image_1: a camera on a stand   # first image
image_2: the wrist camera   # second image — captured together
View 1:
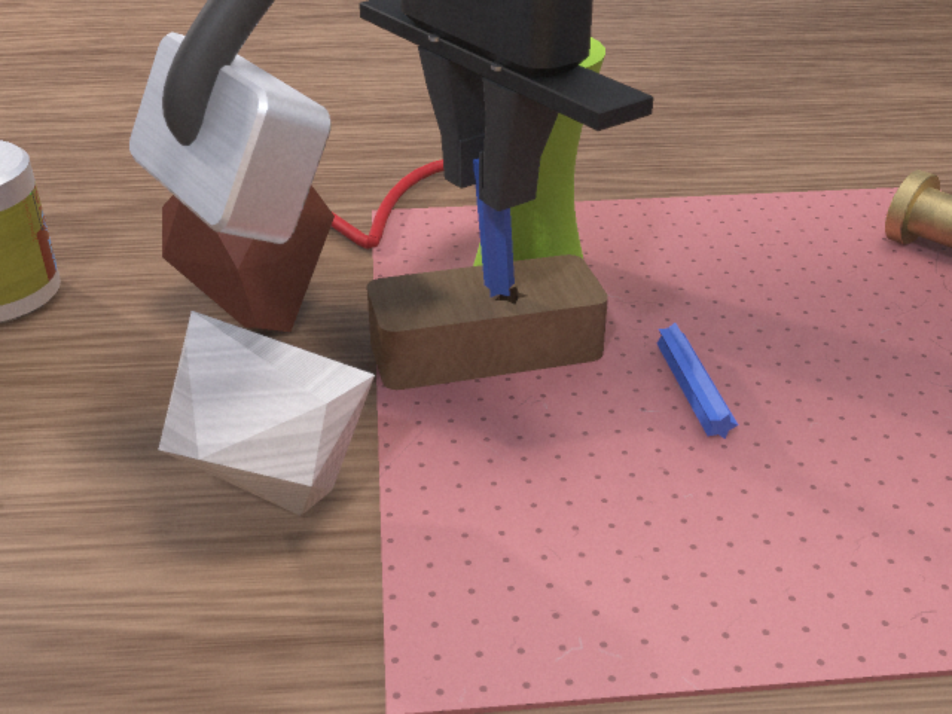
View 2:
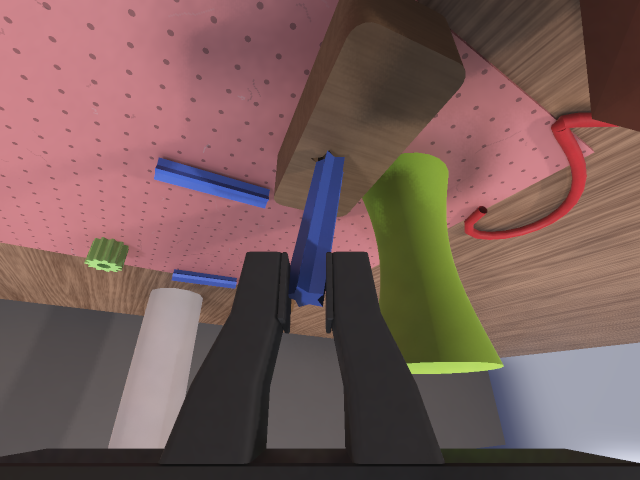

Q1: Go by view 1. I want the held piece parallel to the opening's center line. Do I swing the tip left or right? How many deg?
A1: left, 4 degrees
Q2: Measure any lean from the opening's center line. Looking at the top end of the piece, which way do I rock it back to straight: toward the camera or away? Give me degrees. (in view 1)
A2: Away from the camera, 13°
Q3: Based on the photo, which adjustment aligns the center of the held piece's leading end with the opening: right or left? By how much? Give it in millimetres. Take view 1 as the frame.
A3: right, 4.1 mm
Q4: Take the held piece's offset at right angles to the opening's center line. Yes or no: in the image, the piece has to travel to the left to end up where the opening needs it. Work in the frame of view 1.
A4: No
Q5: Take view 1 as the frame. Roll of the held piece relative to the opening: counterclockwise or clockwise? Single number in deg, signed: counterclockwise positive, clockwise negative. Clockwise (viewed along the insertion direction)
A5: 22
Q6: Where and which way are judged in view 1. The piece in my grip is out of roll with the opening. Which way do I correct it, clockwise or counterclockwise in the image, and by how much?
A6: Clockwise, by 22°.
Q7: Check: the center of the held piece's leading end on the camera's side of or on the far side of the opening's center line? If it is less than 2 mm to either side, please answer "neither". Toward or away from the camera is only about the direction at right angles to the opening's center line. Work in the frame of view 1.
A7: neither
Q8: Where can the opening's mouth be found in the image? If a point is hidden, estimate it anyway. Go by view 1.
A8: [510, 295]
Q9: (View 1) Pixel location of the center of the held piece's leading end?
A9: [499, 287]
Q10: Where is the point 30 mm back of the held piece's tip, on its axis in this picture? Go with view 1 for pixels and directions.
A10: [495, 229]
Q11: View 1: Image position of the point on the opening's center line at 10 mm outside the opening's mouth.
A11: [510, 273]
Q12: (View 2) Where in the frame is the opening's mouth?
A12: [327, 162]
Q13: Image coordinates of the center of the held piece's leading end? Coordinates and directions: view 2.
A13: [331, 163]
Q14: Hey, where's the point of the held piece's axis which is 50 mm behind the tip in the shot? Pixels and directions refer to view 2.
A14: [311, 266]
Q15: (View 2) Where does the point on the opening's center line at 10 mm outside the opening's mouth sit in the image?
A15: [327, 181]
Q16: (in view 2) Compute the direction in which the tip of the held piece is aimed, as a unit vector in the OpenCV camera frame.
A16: [0.14, -0.76, 0.63]
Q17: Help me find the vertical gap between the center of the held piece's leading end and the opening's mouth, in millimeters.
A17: 4.0 mm
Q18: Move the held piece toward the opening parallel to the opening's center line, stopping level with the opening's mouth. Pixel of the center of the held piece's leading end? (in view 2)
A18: [331, 156]
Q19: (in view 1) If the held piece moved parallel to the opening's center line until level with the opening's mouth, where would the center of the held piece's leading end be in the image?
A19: [499, 296]
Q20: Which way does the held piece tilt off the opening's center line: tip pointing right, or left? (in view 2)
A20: right
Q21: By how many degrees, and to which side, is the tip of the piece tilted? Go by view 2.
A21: 8° to the right
